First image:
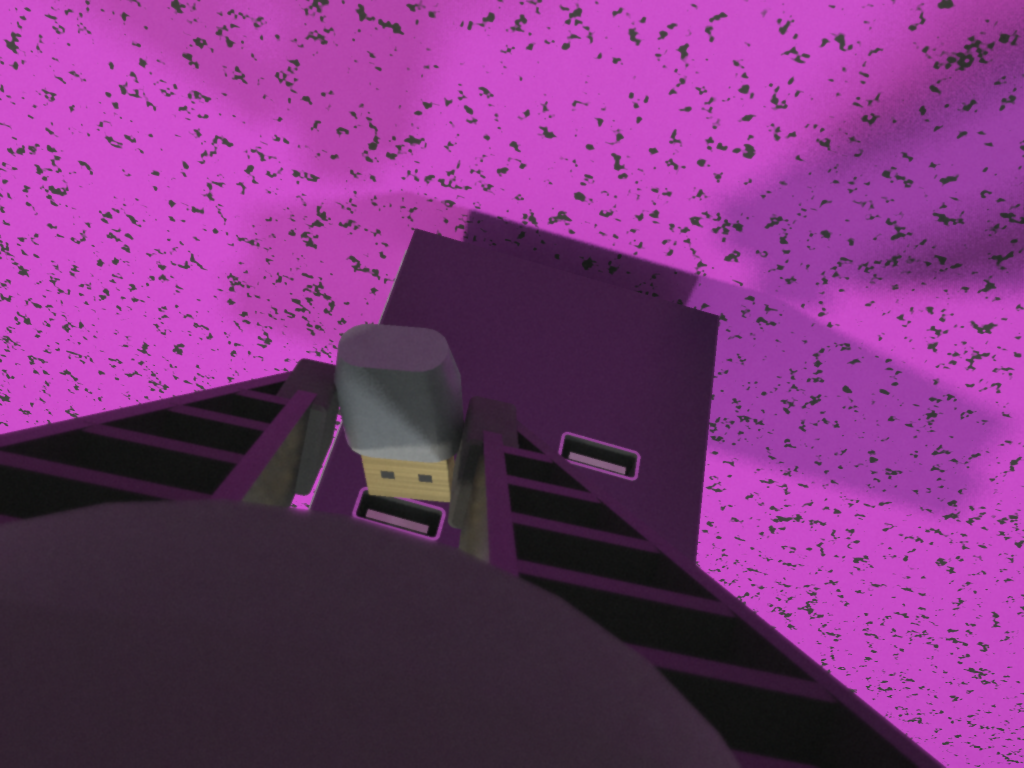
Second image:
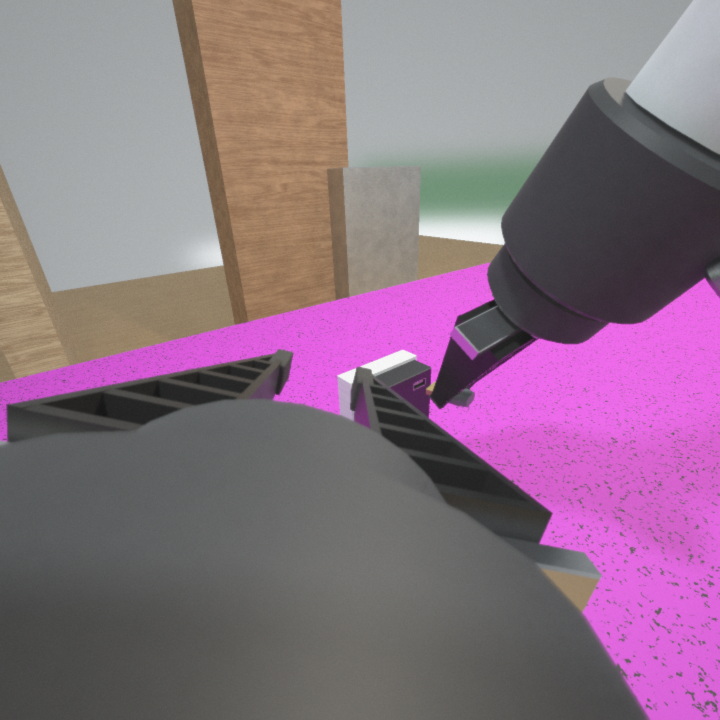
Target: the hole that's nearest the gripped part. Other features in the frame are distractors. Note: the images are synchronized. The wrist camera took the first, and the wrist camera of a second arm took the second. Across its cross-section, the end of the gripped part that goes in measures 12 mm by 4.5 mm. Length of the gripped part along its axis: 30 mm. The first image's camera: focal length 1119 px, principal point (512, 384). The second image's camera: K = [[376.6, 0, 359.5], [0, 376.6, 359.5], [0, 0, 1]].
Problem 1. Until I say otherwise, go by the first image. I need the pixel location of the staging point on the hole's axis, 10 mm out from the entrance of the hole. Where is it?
(408, 477)
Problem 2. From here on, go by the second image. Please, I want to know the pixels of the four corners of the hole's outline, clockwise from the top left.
(413, 384), (425, 378), (425, 384), (413, 390)
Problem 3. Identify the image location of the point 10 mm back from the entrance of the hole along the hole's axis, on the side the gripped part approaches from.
(429, 389)
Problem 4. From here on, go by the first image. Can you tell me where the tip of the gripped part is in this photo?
(412, 486)
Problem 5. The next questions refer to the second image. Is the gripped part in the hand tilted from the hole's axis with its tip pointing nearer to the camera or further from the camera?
nearer
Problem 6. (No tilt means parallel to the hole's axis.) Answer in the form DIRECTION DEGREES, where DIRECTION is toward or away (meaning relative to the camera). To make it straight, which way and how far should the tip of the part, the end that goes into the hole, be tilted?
away 8
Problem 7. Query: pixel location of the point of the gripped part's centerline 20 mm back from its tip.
(456, 395)
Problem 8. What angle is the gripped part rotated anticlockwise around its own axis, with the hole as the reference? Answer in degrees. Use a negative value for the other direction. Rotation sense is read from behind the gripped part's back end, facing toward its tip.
4
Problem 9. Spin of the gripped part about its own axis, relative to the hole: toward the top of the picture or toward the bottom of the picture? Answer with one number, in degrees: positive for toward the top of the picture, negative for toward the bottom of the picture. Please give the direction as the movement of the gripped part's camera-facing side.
-4
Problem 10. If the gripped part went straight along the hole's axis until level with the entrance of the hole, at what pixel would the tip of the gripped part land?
(418, 382)
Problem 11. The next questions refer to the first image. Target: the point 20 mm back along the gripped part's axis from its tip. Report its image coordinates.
(400, 399)
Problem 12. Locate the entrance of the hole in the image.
(399, 513)
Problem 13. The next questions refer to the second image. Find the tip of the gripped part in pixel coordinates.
(430, 387)
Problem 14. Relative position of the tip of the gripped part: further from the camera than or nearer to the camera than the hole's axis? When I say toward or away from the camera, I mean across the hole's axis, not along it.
nearer
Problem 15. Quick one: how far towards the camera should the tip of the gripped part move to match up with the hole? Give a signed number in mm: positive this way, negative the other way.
-2
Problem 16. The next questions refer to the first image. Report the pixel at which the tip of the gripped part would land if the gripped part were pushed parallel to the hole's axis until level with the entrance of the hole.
(402, 526)
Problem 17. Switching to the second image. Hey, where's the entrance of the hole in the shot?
(419, 384)
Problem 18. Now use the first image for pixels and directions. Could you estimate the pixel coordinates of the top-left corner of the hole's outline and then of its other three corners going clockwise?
(364, 489), (443, 511), (435, 538), (354, 516)
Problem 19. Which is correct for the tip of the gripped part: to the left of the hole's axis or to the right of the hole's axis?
right
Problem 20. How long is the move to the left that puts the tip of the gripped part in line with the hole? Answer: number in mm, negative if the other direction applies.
1
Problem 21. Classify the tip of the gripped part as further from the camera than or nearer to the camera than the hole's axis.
nearer
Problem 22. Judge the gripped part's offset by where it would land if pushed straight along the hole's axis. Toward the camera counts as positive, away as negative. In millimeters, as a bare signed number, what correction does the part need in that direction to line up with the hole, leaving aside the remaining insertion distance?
-2
